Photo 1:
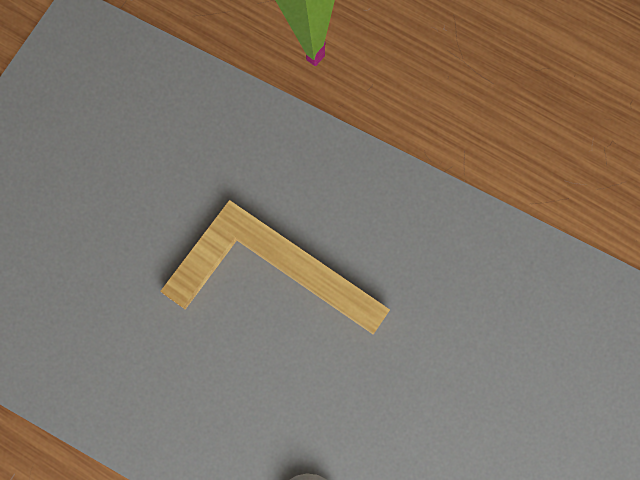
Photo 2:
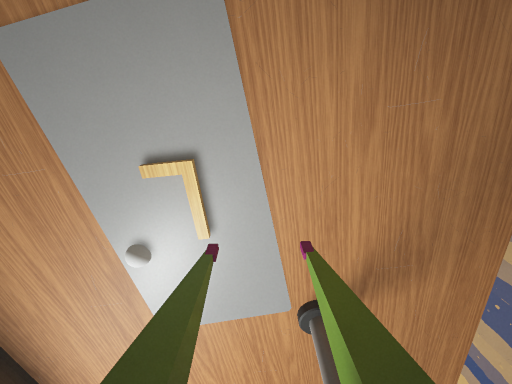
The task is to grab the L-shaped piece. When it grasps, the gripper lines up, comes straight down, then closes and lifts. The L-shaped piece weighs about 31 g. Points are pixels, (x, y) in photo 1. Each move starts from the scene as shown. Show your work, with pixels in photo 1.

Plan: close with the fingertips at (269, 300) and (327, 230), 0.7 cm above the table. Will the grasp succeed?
Way in: clear.
The fingers overlap it by 0.5 cm from their tips.
Width at the pads: 2.0 cm
Once gripped, the pads press on it head-on.
Weight: about 31 g
Center of mass: (269, 266), 2.2 cm horizontally from the middle of where it's gripped
The pads can hold that.
Answer: Yes.

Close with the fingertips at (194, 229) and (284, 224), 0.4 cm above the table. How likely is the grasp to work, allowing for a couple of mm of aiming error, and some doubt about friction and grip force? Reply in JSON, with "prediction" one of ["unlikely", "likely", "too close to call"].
Way in: clear.
The fingers overlap it by 0.8 cm from their tips.
They meet a corner or a slope.
That's too steep for friction to hold.
Answer: {"prediction": "unlikely"}

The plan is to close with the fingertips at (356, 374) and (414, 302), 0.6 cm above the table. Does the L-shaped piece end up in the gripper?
Way in: clear.
Between the pads: nothing. They close 0.6 cm to the side of it.
Answer: No
